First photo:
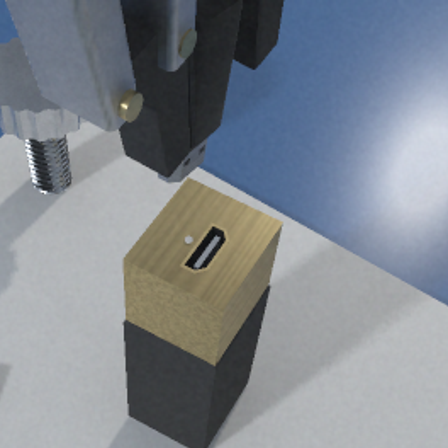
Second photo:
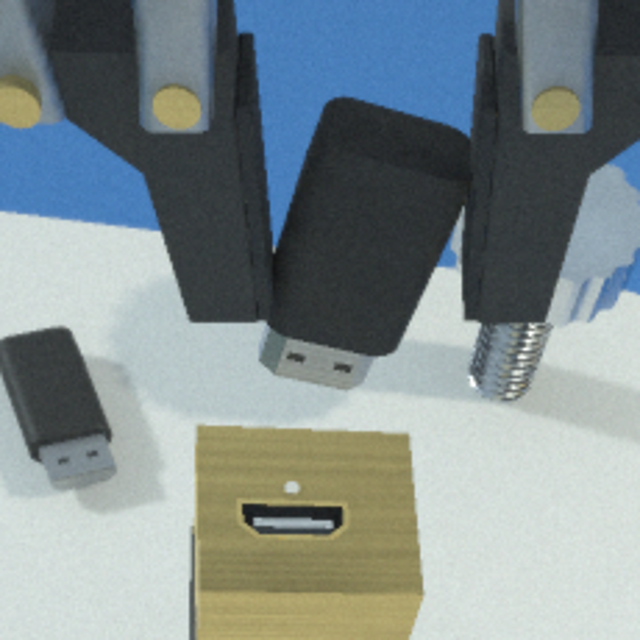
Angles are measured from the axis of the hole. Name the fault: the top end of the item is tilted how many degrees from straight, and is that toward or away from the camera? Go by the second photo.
2 degrees away from the camera
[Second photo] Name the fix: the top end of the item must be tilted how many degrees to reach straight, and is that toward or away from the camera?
2 degrees toward the camera
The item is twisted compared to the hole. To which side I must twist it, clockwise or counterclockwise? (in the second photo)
Counterclockwise
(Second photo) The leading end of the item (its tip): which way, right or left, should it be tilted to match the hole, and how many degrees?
Right, 10°
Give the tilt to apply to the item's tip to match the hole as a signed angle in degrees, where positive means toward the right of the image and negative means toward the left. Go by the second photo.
+10°
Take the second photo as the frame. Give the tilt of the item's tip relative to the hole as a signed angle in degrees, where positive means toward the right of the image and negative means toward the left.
-10°
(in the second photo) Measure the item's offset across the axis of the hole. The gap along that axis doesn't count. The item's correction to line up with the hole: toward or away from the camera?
Toward
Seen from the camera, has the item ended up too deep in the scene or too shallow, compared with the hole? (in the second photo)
Too deep
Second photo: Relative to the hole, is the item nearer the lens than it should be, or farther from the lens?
Farther
